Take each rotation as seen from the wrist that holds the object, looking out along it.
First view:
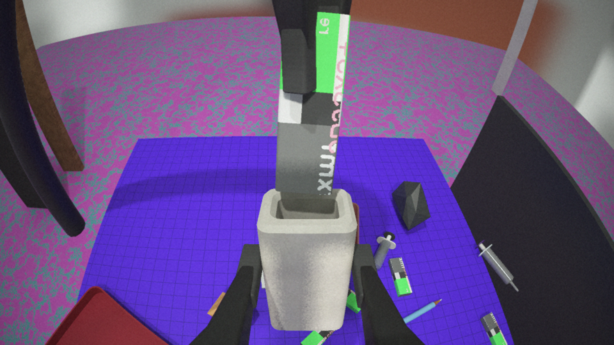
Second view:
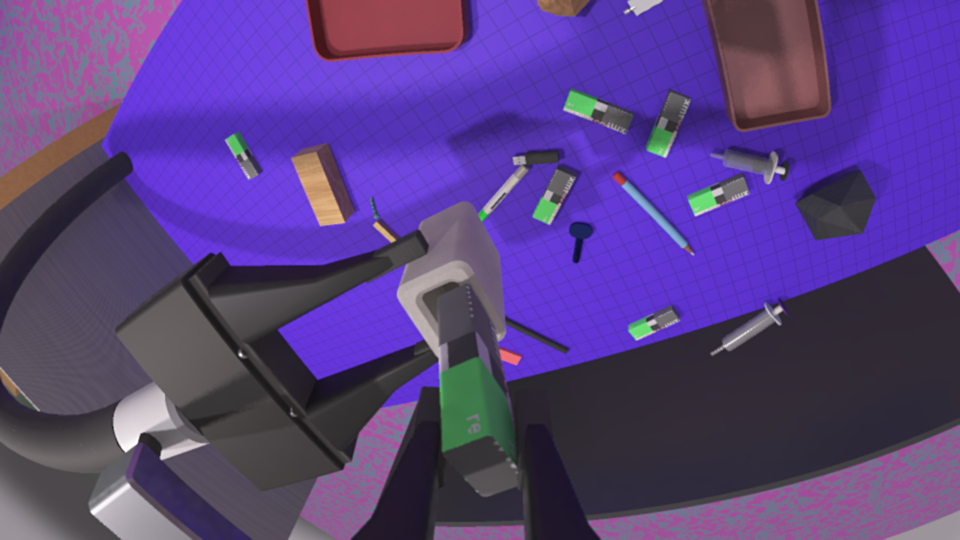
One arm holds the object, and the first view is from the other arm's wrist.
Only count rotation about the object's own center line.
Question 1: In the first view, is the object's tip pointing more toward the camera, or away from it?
away
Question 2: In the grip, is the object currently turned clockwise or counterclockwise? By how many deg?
counterclockwise, 27°
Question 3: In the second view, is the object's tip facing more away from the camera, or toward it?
away
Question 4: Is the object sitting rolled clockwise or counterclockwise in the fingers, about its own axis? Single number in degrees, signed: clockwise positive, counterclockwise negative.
-27
